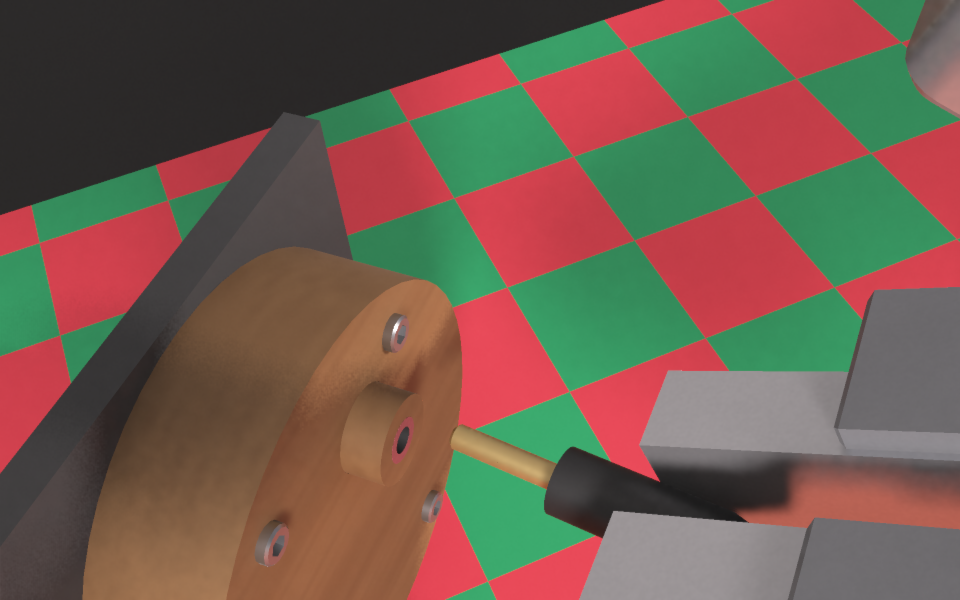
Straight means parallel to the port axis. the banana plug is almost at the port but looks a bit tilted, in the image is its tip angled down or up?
its tip is angled up.

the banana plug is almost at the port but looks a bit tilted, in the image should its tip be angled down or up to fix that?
its tip should be angled down.

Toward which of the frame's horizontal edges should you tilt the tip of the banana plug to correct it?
Toward the bottom edge

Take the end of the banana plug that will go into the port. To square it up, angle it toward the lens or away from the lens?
Toward the lens

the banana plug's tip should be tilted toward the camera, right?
yes

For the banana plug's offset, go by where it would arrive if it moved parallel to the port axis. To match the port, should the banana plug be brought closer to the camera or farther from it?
Closer

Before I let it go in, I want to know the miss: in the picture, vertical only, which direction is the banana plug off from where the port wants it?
Up

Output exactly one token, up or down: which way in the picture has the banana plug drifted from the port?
up

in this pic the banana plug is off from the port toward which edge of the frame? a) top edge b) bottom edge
a
